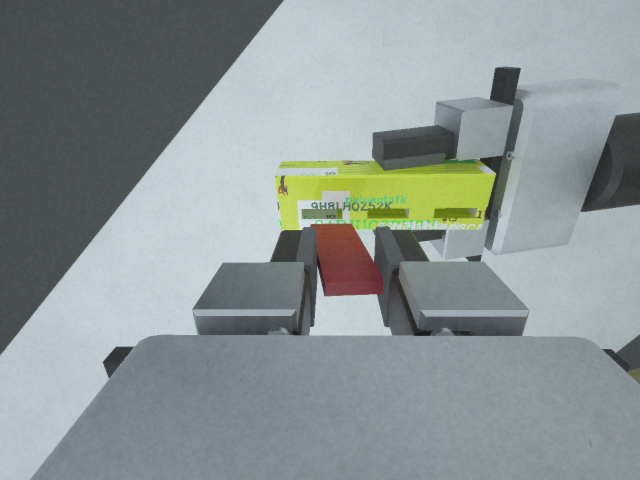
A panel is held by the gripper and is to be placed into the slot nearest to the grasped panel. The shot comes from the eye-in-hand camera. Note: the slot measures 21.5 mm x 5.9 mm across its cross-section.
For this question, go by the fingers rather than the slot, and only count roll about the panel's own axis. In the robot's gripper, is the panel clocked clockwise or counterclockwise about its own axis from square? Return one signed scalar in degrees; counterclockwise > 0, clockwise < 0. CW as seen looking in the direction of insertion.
-3

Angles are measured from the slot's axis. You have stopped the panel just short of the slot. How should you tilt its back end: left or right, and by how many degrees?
Left, 8°

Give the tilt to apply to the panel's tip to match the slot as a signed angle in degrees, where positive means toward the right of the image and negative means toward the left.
+8°

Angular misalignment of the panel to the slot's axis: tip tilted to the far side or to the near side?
far side

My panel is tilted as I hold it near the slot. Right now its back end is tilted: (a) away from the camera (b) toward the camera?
b

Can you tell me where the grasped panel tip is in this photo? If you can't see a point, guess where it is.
(330, 228)

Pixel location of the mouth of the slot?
(322, 214)

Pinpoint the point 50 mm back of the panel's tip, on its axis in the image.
(350, 278)

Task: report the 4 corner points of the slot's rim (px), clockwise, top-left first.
(301, 209), (342, 209), (342, 219), (302, 219)

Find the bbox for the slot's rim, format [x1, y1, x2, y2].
[301, 209, 342, 219]

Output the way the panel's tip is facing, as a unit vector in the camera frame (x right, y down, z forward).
[-0.11, -0.39, 0.91]

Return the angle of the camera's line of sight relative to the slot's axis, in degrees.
26°

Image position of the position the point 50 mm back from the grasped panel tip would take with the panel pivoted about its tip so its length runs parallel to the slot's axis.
(329, 293)

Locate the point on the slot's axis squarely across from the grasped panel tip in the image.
(321, 224)

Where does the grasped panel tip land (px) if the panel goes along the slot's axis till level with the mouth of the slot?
(331, 217)

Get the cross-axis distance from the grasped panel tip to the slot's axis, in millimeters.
5.1 mm

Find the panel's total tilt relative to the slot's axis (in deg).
11°
